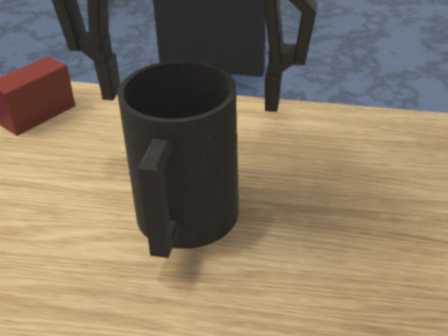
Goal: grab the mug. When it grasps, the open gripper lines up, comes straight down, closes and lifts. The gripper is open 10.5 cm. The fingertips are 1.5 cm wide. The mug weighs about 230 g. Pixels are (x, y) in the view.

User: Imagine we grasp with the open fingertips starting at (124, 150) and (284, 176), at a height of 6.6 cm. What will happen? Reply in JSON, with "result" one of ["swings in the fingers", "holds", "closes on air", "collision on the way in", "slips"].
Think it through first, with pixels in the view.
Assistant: Way in: a finger hits the mug at (120, 93).
Answer: {"result": "collision on the way in"}
